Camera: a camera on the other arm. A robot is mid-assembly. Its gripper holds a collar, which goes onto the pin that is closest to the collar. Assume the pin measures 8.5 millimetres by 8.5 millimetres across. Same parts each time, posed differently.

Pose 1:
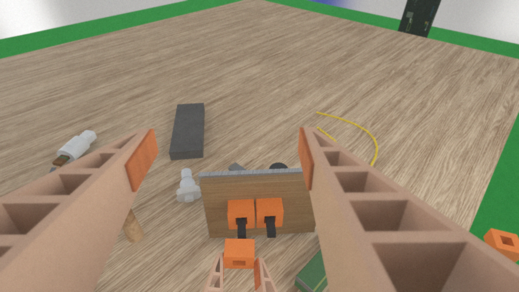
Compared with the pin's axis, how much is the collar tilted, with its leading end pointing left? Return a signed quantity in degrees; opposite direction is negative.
-4

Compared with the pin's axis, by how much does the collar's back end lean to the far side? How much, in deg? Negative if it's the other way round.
7

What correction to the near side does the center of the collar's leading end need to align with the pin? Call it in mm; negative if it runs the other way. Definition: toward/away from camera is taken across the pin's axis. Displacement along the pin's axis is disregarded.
0.1

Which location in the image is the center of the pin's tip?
(241, 237)

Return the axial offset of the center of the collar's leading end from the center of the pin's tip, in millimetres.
8.3

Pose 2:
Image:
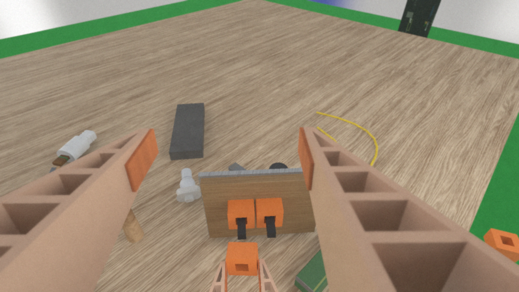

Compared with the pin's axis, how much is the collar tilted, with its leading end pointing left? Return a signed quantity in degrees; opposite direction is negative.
-7

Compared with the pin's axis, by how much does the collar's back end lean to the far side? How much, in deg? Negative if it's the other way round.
-3

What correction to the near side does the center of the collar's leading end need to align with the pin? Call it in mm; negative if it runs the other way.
4.3

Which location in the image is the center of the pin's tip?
(241, 237)

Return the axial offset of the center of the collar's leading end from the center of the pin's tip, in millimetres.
12.1
